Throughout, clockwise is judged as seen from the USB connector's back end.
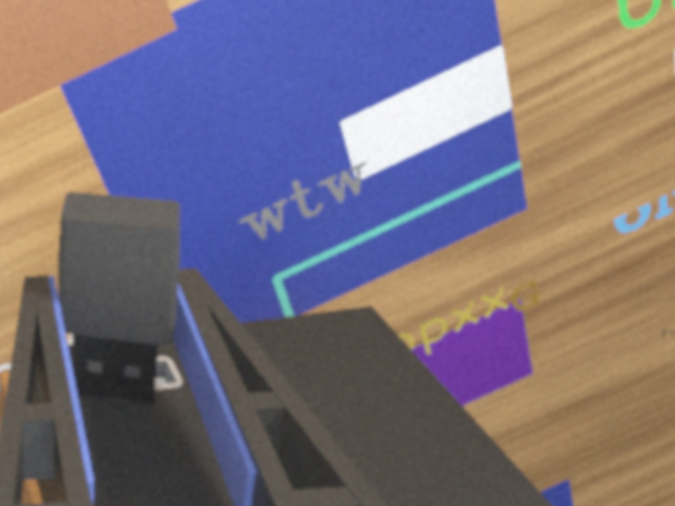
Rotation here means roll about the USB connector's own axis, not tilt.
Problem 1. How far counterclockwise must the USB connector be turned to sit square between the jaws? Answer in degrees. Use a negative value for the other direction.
15
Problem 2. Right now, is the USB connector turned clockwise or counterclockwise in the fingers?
clockwise
